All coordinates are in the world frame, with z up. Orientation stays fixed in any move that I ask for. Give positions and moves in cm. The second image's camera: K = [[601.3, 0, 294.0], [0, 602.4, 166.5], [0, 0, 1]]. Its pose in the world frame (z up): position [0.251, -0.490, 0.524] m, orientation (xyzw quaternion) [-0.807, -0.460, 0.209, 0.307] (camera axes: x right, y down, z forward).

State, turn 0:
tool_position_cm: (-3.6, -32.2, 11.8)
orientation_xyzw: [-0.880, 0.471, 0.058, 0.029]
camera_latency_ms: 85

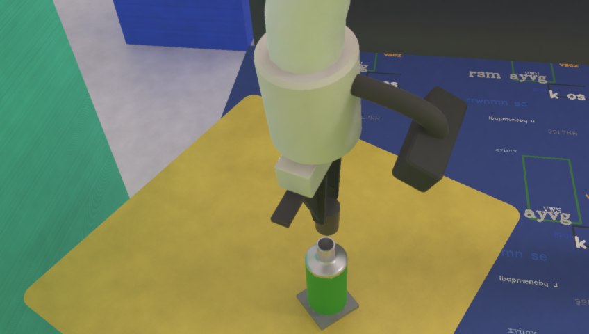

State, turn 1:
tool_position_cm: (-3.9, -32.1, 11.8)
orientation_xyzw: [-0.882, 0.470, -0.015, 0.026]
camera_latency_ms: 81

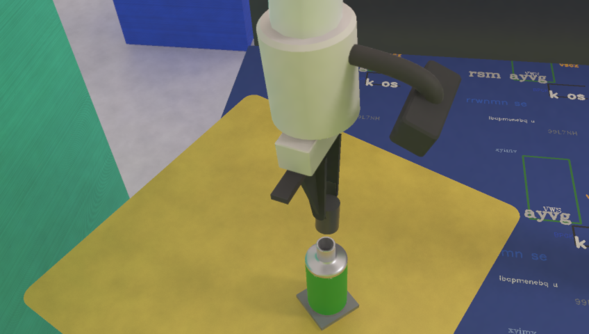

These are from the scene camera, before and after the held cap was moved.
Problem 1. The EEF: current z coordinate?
11.8 cm
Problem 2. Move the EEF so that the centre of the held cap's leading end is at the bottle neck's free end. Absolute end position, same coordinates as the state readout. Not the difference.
(-3.9, -32.3, 9.3)
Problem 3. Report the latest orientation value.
[-0.882, 0.470, -0.015, 0.026]
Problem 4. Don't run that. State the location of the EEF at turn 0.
(-3.6, -32.2, 11.8)
